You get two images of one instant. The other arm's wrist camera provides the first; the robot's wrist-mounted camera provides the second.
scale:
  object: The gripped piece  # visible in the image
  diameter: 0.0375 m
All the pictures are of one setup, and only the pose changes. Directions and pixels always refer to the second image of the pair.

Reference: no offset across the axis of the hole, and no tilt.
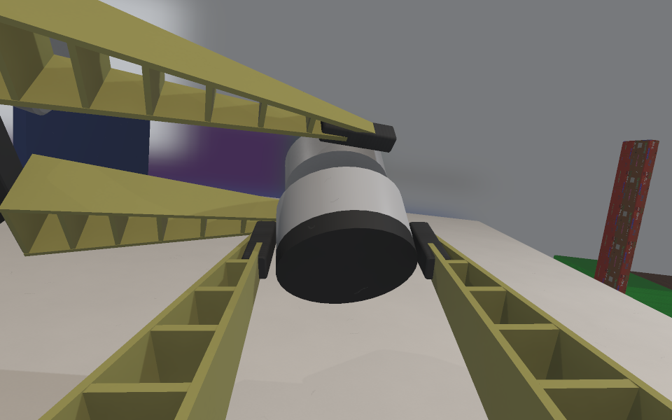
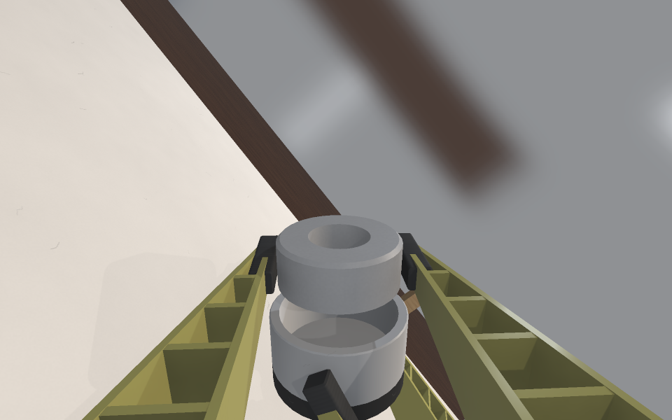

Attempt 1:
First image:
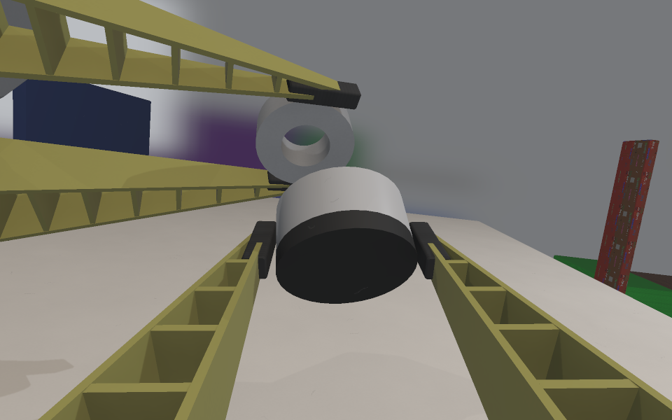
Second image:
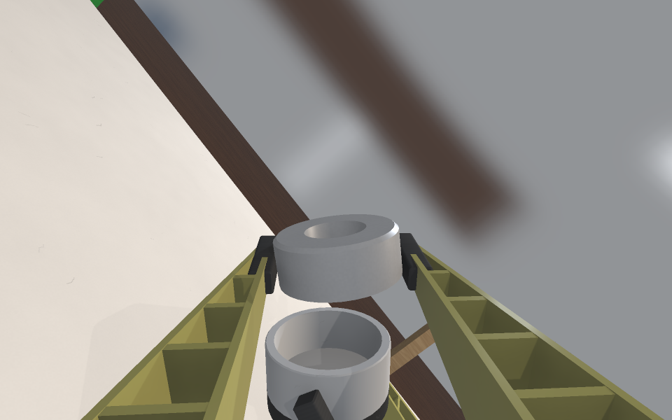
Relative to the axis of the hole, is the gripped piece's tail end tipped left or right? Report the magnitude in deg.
7 deg left
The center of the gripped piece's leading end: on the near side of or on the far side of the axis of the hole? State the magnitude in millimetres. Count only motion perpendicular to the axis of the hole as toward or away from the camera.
11 mm to the near side
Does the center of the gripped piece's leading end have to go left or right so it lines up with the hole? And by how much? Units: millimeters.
4 mm left
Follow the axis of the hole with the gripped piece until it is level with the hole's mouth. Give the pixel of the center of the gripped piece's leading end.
[340, 355]
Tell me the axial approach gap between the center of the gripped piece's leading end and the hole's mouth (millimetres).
28

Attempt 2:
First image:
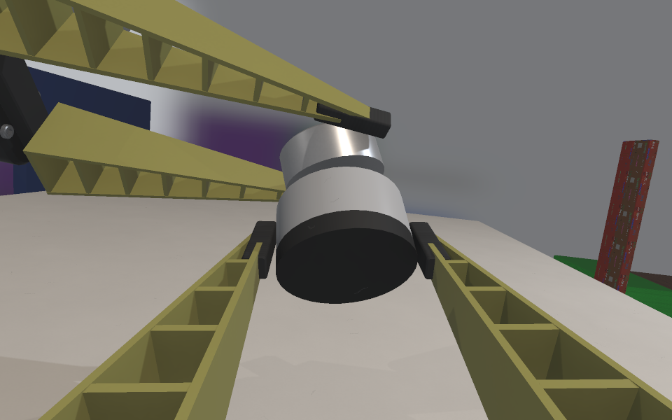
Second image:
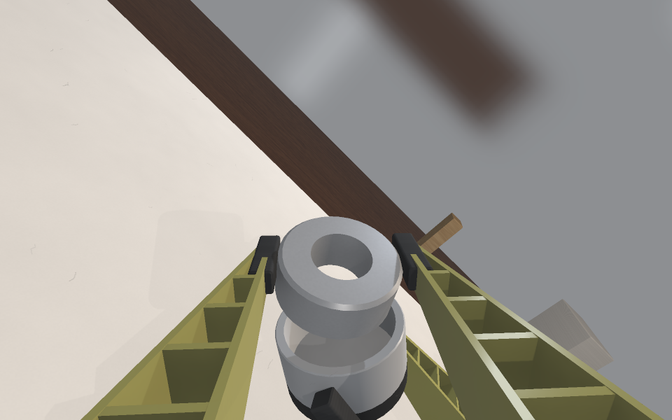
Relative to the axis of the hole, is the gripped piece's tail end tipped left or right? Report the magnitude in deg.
15 deg right
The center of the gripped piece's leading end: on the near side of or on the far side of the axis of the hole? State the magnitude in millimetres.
0 mm
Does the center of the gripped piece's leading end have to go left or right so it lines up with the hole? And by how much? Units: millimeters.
0 mm
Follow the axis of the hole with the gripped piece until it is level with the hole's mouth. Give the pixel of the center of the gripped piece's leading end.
[339, 321]
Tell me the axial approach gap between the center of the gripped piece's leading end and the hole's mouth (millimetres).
15

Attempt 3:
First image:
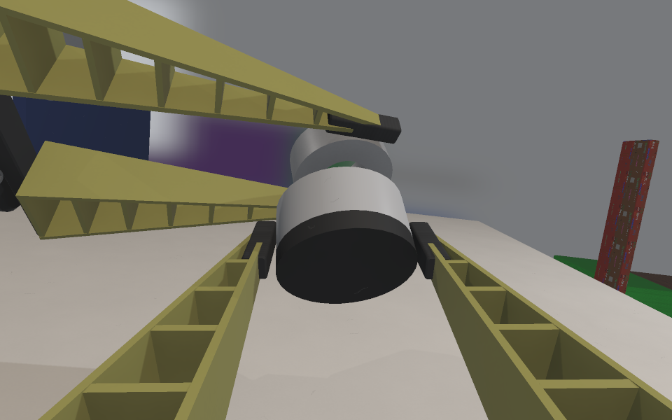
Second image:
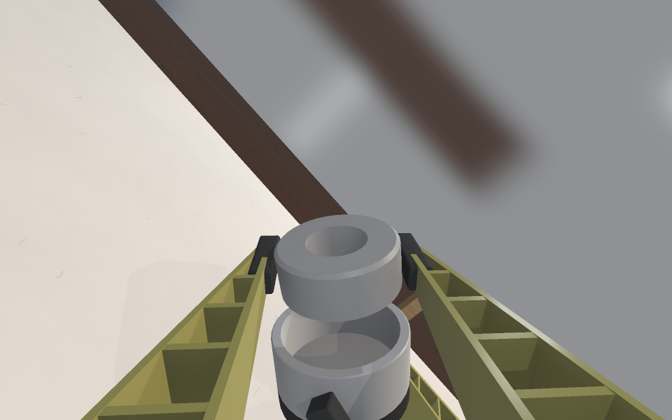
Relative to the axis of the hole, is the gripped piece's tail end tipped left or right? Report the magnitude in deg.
3 deg left
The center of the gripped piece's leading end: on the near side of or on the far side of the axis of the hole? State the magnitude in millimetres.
3 mm to the far side
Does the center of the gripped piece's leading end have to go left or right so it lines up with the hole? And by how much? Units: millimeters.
1 mm left
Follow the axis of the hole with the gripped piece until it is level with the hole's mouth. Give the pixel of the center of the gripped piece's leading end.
[343, 320]
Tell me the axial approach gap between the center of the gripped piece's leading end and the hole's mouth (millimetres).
15
